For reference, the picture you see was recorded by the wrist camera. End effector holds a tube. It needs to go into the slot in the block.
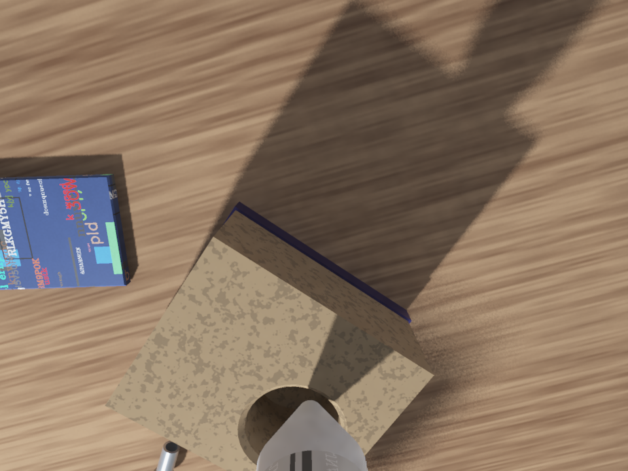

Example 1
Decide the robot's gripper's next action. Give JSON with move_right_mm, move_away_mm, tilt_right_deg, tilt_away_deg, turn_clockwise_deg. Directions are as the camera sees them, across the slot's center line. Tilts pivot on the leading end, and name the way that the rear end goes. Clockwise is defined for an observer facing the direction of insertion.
{"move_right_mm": -5.3, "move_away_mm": 8.9, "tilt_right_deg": -1, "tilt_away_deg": 3, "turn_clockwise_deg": 0}
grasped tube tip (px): (310, 410)
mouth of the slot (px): (292, 432)
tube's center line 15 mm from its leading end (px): (310, 442)
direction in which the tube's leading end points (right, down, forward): [-0.02, -0.21, 0.98]

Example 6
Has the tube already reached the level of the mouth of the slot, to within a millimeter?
yes
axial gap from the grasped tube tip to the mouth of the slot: 0 mm
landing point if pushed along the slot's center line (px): (310, 409)
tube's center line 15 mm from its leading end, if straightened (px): (309, 445)
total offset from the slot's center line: 10 mm
